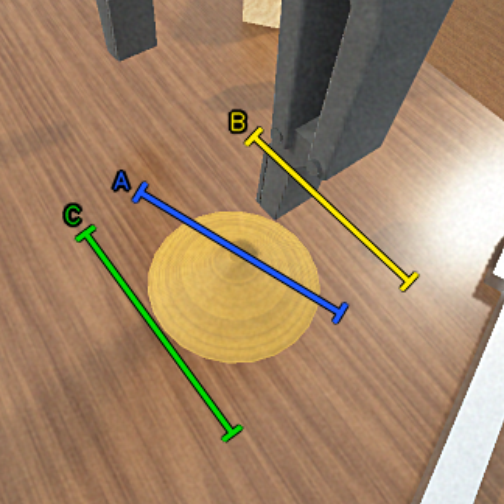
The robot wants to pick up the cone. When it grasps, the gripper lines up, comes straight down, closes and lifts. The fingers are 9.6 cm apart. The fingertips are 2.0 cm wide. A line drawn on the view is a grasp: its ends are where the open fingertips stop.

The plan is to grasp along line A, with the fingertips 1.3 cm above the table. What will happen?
It slips out of the fingers as they lift.
